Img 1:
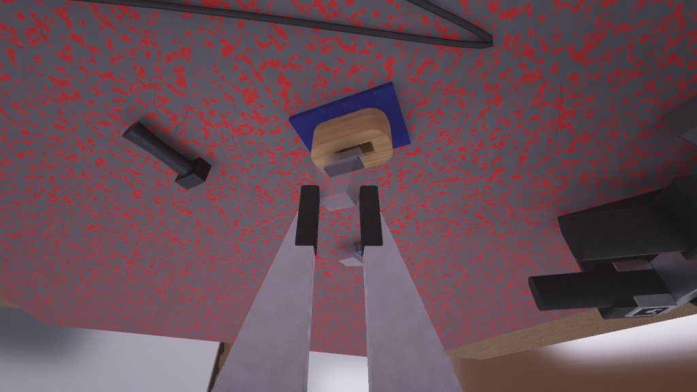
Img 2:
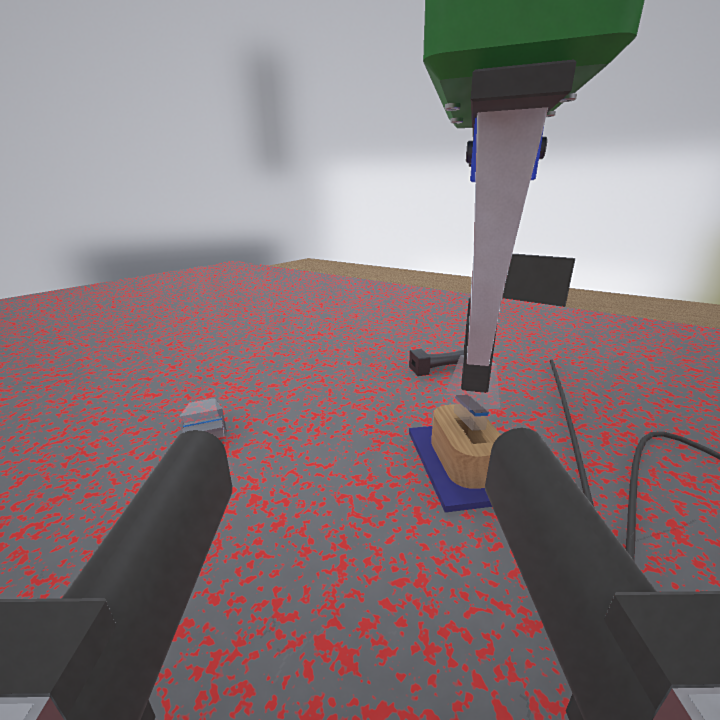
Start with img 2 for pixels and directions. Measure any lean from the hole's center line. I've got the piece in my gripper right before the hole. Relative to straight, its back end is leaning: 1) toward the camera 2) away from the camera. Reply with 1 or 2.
2
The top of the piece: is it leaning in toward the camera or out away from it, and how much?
Out away from the camera, 6 degrees
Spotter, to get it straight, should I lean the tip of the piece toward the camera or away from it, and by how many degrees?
Away from the camera, 6°
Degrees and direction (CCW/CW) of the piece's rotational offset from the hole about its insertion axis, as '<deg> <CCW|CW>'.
4 CCW
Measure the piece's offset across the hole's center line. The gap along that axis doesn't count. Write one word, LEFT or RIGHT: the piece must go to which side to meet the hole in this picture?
RIGHT
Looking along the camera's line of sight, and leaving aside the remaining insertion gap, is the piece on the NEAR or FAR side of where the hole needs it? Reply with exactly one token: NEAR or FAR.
FAR
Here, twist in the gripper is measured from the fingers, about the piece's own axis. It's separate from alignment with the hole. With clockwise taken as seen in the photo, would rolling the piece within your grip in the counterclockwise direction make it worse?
Yes
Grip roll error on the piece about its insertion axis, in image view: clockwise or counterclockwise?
counterclockwise
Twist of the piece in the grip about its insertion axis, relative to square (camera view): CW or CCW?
CCW
